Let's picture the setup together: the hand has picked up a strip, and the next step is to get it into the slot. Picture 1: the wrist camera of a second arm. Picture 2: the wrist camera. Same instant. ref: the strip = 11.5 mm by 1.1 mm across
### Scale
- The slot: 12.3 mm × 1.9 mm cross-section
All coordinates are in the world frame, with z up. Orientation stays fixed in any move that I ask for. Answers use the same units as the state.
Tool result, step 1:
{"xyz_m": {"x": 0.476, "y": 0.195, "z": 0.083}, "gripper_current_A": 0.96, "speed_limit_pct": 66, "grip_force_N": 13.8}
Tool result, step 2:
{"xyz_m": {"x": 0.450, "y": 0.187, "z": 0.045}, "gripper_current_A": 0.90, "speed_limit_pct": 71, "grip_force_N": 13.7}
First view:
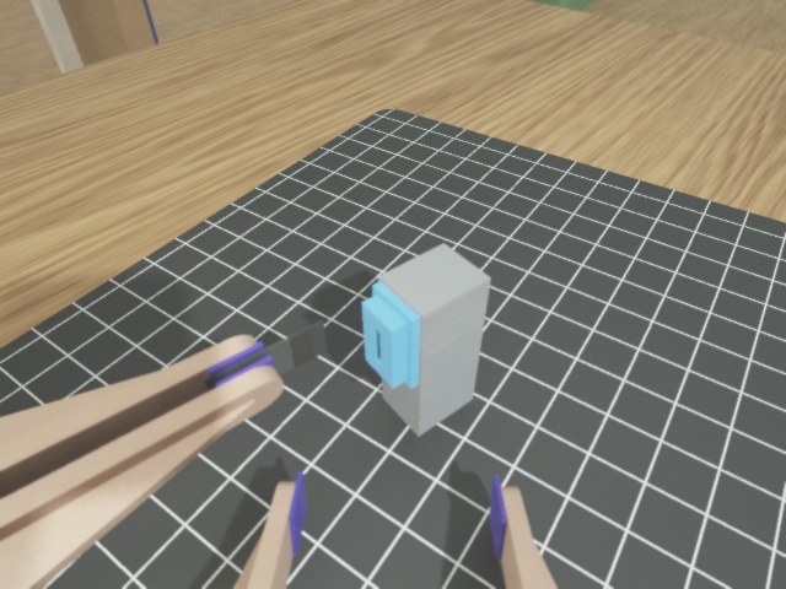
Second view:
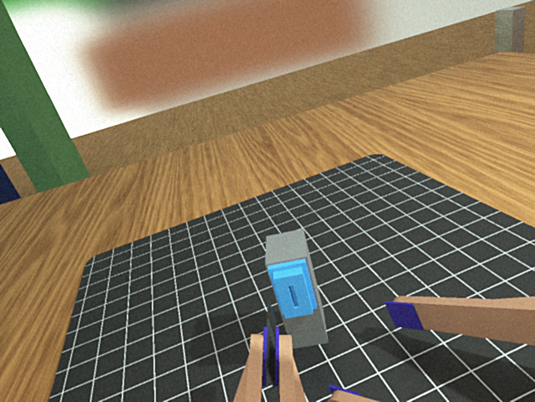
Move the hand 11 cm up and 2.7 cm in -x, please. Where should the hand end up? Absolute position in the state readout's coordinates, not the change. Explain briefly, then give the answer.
Now at {"x": 0.450, "y": 0.187, "z": 0.045}
Move by {"x": -0.027, "y": 0.000, "z": 0.110}
x: 0.450 - 0.027 = 0.423
y: 0.187 + 0.000 = 0.187
z: 0.045 + 0.110 = 0.155
=> {"x": 0.423, "y": 0.187, "z": 0.155}

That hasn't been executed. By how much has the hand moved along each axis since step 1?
{"x": -0.026, "y": -0.008, "z": -0.038}
